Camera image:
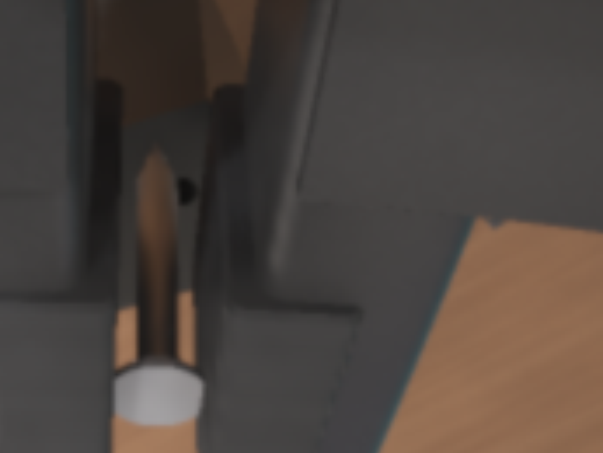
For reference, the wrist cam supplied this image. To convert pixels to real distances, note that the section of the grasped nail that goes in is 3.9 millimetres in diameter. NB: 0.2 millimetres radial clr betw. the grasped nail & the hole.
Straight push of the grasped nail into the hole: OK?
No. Swing the grasped nail's back end 2° closer to the camera, pivoting on its leading end. Move the grasped nail 2 mm right and 7 mm farther from the camera. Then guide it straight in.
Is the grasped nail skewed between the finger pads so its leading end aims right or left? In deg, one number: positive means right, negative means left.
0
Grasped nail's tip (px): [156, 145]
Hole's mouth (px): [178, 191]
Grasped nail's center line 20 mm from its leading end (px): [157, 288]
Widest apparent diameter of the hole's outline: 40 px
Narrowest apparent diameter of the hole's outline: 29 px
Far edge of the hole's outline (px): [179, 206]
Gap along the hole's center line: 0 mm
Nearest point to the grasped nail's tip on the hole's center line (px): [178, 192]
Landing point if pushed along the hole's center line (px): [156, 144]
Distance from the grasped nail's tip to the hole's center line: 7 mm
